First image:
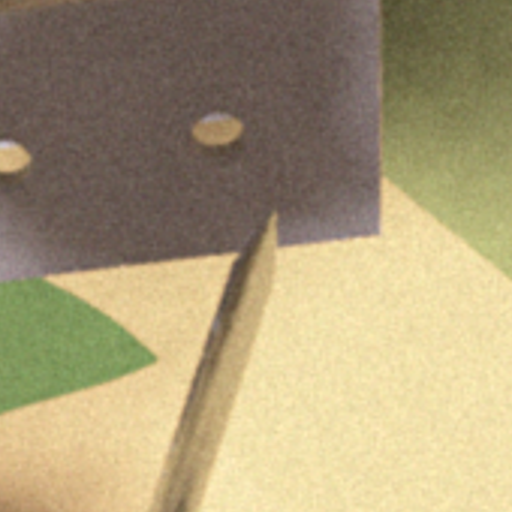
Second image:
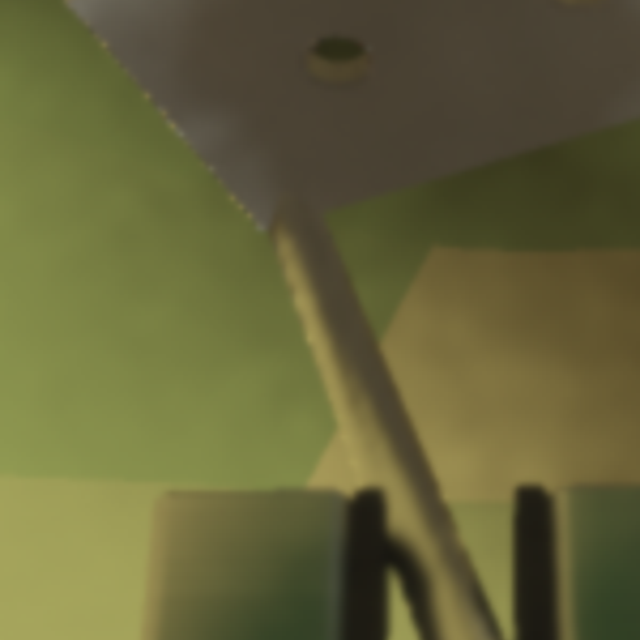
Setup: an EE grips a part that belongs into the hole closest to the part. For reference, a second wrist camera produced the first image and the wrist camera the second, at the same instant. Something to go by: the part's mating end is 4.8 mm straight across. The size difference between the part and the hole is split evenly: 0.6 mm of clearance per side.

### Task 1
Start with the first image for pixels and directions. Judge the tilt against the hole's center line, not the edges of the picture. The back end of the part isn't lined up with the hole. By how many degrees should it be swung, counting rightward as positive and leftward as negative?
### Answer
+23°

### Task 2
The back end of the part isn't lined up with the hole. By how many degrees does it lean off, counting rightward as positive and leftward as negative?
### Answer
-23°

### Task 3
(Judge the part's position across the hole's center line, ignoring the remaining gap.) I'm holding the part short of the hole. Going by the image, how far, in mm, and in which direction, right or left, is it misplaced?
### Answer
4.9 mm, right

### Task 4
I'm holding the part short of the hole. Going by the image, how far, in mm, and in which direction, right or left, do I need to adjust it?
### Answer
4.9 mm, left

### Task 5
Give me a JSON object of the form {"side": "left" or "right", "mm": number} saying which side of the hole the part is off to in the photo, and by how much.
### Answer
{"side": "right", "mm": 4.9}

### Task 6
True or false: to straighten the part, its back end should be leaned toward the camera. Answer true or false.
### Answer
true
